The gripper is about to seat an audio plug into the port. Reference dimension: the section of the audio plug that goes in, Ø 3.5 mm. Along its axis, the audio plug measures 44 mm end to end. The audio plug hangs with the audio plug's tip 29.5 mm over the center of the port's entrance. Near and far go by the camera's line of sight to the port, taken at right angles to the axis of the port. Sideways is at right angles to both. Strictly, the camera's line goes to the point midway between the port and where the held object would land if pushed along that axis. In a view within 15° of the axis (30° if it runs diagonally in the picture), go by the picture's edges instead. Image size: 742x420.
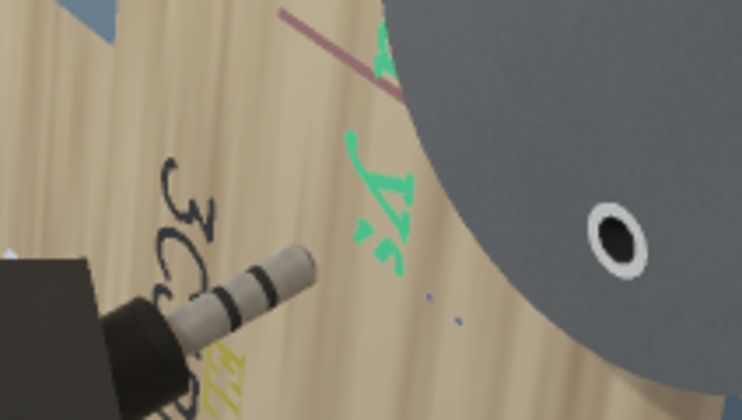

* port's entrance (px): [617, 240]
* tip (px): [308, 261]
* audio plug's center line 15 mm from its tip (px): [150, 351]
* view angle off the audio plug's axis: 67°
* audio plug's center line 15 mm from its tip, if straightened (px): [152, 318]
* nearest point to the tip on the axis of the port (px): [352, 346]
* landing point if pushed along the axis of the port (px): [571, 164]
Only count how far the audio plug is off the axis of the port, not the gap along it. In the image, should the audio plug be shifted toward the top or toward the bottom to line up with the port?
Toward the bottom
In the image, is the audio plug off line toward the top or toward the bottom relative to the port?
Toward the top
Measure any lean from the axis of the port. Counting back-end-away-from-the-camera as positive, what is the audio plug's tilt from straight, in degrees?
11 degrees
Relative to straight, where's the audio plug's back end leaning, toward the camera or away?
It's leaning away from the camera.
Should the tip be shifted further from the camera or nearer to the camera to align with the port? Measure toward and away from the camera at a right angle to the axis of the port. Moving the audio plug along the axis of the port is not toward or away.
nearer
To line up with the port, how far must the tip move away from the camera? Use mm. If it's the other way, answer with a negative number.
-1.4
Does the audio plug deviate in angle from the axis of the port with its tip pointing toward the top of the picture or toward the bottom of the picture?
up
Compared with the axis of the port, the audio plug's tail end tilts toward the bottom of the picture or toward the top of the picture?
down
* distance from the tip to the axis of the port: 7.2 mm
